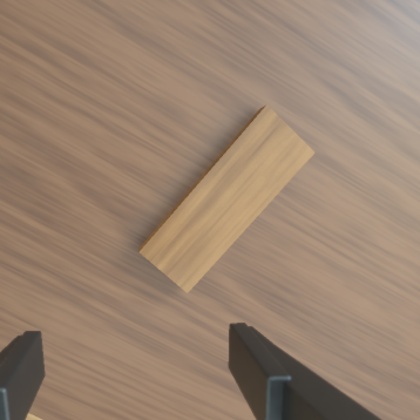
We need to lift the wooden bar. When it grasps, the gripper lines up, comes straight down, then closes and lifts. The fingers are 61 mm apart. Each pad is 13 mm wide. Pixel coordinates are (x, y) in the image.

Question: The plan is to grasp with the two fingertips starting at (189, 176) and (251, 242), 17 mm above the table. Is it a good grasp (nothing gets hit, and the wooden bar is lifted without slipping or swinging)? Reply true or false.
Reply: false
